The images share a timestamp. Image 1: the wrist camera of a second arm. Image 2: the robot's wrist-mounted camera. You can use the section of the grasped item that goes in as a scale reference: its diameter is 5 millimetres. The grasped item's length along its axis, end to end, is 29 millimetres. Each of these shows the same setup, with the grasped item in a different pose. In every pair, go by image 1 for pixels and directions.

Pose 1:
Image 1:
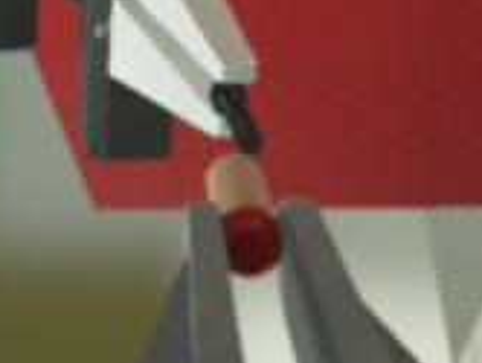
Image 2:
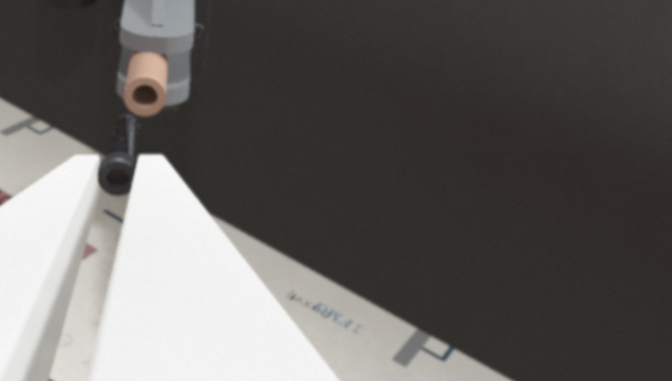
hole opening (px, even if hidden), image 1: (234, 180)

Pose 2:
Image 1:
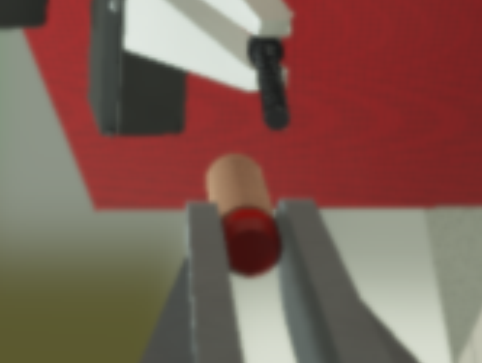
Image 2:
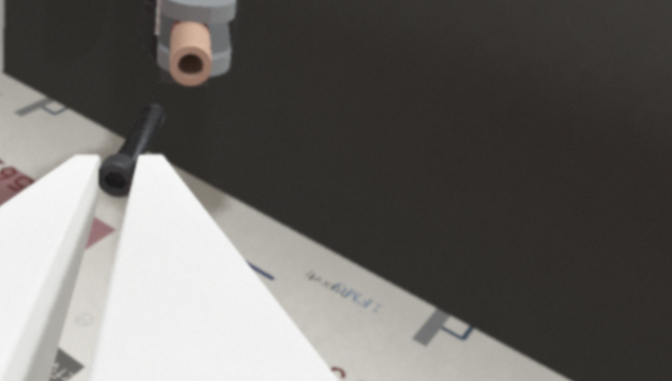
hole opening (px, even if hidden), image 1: (234, 180)

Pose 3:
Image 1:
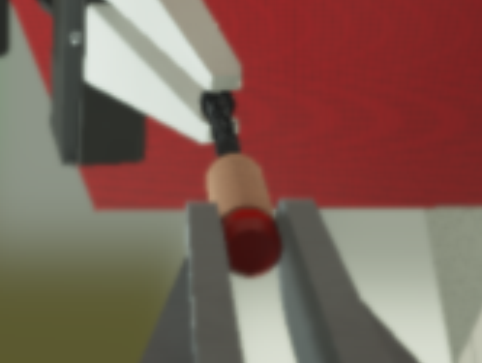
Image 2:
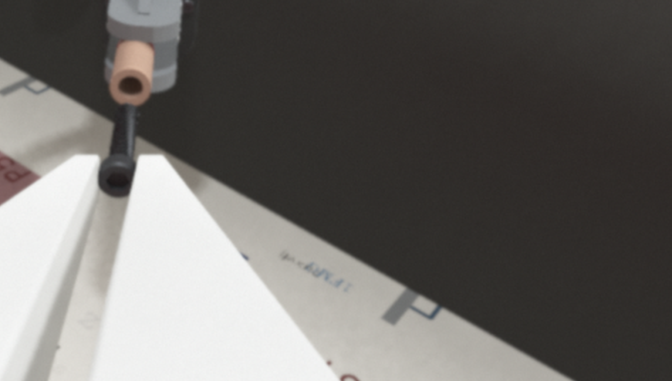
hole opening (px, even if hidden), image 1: (234, 180)

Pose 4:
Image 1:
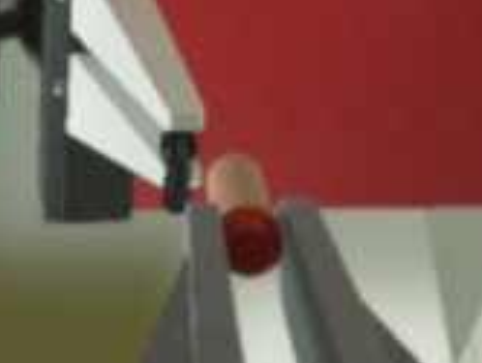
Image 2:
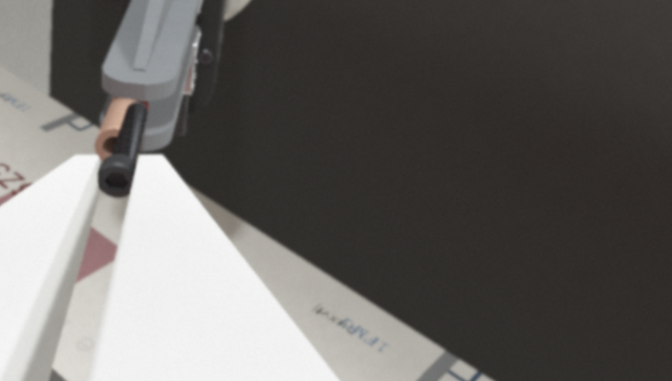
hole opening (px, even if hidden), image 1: (234, 180)
